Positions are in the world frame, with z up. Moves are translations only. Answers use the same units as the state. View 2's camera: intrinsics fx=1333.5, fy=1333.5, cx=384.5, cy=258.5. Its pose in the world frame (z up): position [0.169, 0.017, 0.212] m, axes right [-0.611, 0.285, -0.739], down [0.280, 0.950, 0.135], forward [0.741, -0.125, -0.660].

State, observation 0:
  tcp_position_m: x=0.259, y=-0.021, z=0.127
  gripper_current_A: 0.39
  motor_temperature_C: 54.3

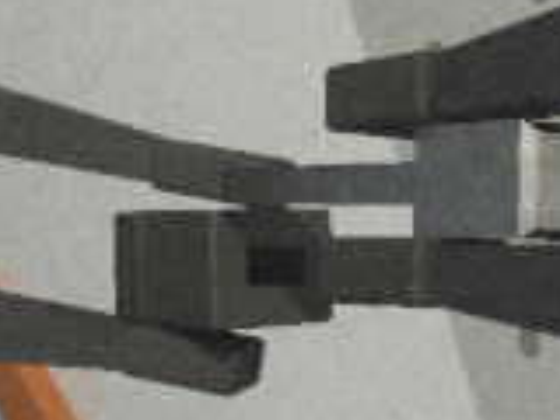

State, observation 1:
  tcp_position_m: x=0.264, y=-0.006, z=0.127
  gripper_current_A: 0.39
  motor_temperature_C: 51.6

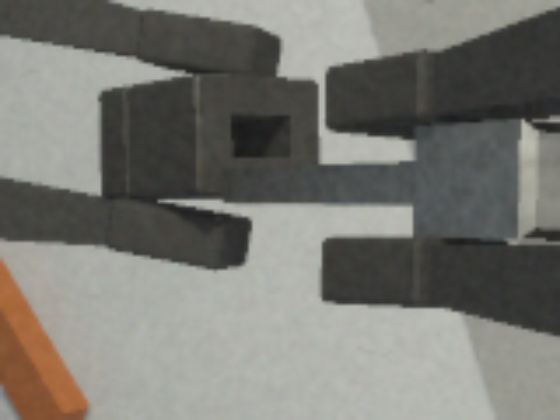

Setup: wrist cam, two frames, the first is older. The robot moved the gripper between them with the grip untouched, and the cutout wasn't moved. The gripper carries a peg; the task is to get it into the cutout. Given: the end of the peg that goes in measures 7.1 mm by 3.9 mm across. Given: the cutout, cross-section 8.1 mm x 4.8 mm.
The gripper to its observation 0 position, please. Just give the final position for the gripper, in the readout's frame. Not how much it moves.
x=0.259, y=-0.021, z=0.127

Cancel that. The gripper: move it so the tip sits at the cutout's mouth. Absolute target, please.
x=0.264, y=-0.012, z=0.123
